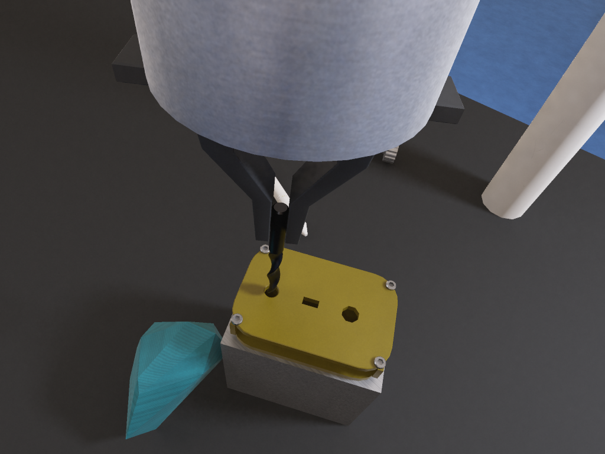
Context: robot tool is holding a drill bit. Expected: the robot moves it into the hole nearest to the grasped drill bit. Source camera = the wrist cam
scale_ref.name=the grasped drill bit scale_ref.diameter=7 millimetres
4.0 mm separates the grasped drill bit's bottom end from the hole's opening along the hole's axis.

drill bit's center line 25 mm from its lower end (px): (274, 262)
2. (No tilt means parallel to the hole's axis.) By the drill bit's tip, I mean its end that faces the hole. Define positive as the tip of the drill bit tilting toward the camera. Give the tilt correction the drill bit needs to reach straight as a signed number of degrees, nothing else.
-3
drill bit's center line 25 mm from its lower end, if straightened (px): (274, 264)
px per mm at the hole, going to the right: 1.8
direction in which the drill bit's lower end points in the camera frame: [-0.12, 0.64, 0.76]
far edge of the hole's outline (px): (272, 284)
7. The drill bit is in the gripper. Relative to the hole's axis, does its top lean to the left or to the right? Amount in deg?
0°
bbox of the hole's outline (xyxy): [264, 284, 278, 297]
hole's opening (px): (271, 290)
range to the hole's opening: 21.7 cm
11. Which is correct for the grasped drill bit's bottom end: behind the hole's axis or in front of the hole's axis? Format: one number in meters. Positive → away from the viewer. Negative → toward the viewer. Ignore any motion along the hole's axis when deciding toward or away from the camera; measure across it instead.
-0.001
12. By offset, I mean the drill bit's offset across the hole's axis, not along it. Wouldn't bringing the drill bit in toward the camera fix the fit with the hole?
No
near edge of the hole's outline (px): (270, 297)
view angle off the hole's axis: 28°
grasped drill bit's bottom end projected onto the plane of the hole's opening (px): (271, 292)
